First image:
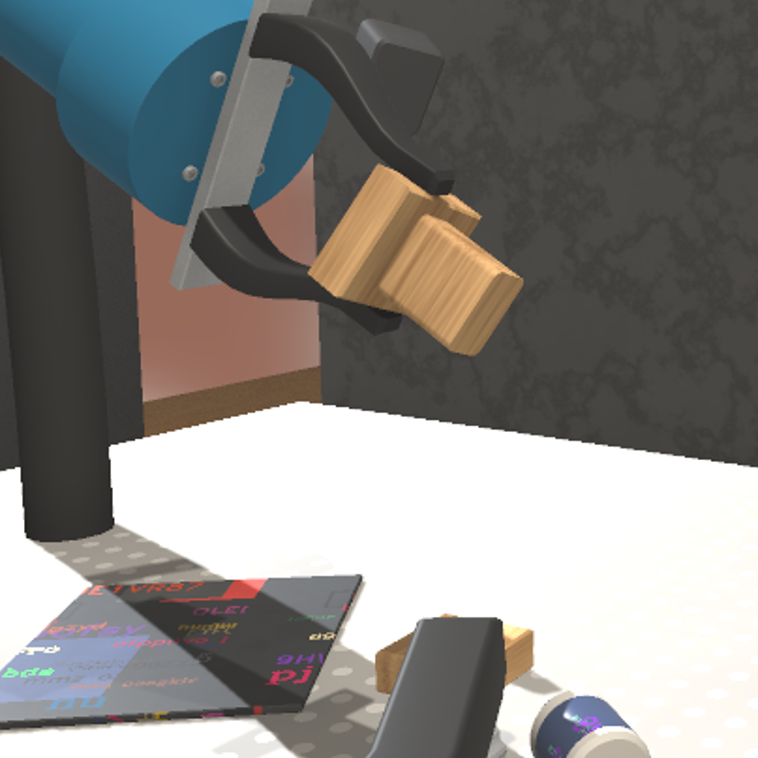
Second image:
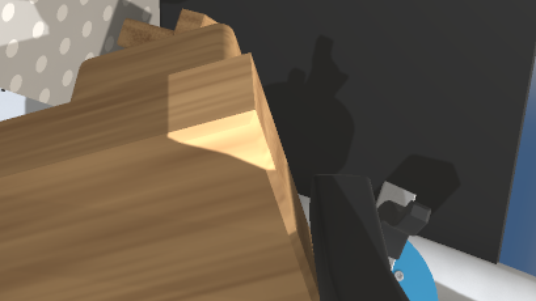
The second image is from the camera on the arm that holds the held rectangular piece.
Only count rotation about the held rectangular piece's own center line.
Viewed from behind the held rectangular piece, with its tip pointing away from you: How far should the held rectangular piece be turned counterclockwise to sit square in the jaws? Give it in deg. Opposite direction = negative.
-19
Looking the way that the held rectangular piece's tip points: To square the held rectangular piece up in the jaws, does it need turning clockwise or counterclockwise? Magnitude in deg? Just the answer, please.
clockwise, 19 deg
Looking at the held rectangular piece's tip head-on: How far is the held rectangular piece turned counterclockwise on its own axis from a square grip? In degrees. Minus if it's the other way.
-19
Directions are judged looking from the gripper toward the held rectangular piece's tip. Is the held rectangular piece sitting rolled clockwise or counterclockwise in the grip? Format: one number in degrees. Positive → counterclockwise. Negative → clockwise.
19
